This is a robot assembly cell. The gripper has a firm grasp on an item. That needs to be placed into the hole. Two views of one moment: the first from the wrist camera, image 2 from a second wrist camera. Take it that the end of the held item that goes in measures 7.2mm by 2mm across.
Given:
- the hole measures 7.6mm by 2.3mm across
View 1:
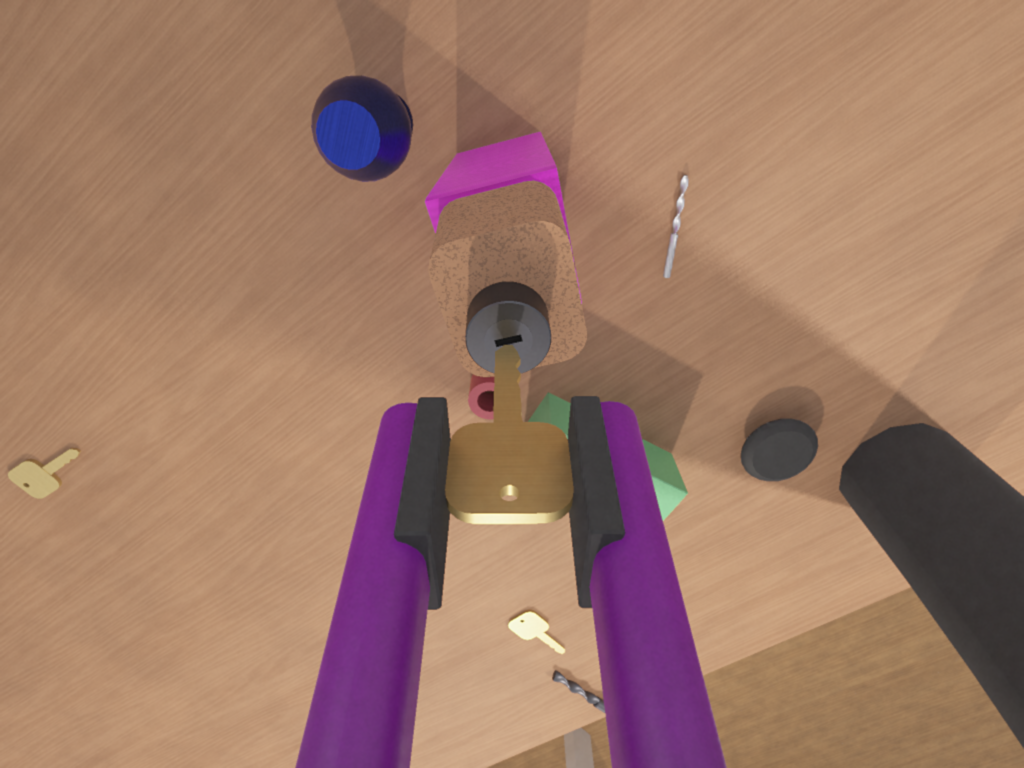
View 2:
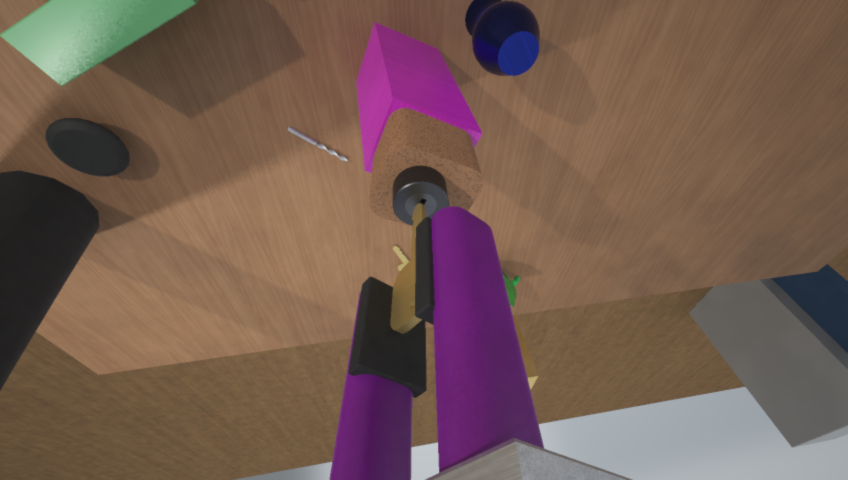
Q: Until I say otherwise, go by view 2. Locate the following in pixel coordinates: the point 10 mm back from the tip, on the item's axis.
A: [418, 221]
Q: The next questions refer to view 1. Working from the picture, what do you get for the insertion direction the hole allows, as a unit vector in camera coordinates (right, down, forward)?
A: [-0.03, -0.59, 0.81]
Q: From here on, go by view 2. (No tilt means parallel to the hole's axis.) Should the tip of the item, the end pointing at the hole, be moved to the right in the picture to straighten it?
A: No
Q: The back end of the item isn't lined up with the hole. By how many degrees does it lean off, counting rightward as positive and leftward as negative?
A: -2°
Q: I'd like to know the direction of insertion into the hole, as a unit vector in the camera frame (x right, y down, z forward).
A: [-0.05, -0.69, 0.72]
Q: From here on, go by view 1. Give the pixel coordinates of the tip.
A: [508, 347]
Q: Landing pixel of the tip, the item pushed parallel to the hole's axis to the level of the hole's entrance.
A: [508, 345]
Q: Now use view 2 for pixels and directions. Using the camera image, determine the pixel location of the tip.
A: [418, 206]
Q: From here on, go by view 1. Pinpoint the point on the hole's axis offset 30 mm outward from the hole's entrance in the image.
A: [511, 408]
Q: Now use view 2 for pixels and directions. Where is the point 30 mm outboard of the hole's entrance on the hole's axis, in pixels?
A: [424, 257]
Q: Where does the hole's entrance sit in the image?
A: [420, 205]
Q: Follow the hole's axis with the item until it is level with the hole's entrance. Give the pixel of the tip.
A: [418, 204]
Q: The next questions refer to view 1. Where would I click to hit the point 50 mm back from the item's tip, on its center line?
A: [509, 490]
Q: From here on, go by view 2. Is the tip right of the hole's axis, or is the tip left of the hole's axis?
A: left
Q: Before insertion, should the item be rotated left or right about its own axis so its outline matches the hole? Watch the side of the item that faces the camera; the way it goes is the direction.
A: left
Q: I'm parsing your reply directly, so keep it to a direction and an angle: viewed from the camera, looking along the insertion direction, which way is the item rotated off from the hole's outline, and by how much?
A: clockwise 14°
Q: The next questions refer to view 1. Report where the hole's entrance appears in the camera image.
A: [508, 340]
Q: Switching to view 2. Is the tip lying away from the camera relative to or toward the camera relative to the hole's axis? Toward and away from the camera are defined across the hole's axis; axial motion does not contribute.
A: toward
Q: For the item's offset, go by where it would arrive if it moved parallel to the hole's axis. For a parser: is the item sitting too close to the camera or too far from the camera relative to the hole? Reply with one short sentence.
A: It is too close to the camera.
